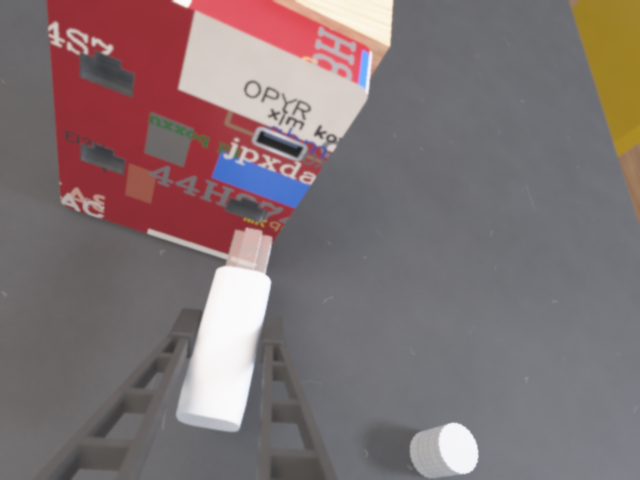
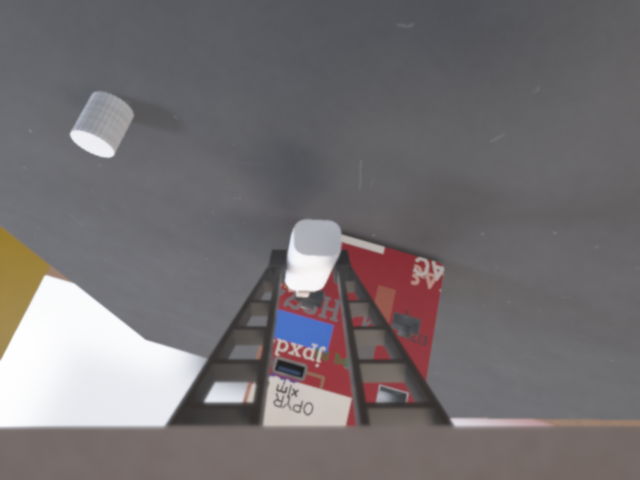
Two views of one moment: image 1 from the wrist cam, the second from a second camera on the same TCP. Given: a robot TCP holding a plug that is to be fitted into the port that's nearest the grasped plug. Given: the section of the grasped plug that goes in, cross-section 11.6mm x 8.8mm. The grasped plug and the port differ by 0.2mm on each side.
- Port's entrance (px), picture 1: (246, 210)
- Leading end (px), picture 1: (253, 238)
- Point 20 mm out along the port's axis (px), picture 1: (231, 262)
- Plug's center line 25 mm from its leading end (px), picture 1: (236, 309)
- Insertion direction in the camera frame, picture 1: [0.13, -0.81, 0.57]
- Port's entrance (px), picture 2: (309, 296)
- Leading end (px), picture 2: (302, 284)
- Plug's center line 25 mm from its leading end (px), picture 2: (307, 267)
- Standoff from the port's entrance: 8.3 mm
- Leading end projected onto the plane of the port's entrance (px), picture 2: (300, 289)
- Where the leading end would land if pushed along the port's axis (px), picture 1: (258, 218)
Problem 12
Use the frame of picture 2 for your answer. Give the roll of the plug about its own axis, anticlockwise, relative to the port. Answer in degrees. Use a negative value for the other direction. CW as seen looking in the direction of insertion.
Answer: 14.7
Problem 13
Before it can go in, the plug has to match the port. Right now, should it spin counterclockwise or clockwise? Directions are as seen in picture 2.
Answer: clockwise
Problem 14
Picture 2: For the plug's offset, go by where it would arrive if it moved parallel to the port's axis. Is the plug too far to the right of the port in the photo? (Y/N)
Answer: N
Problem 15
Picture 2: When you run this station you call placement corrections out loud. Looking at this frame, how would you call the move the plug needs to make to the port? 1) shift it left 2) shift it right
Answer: 2
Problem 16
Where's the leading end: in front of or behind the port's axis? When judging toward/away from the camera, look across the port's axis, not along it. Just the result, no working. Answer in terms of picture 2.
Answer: Behind
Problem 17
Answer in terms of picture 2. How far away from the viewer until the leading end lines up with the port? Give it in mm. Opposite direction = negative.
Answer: -1.3
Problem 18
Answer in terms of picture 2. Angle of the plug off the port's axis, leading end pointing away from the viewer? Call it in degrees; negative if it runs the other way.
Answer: 0.3
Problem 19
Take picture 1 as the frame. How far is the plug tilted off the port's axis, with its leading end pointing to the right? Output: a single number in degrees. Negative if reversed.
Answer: -0.1
